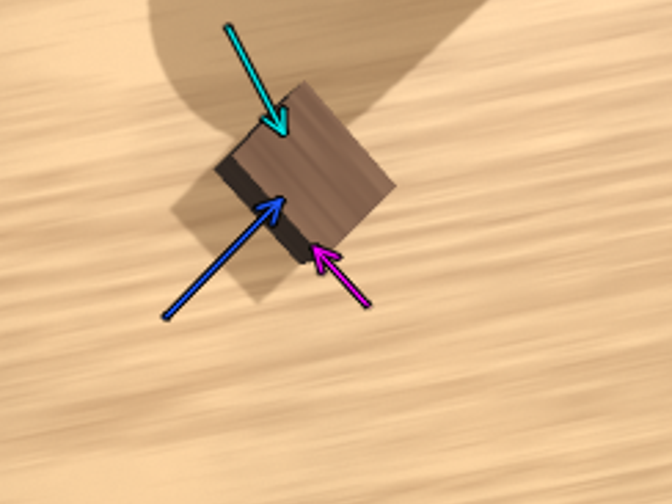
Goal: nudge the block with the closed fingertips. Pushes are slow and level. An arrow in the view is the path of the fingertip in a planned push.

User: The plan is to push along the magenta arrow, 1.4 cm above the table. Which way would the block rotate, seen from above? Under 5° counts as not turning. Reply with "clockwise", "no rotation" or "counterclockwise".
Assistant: clockwise
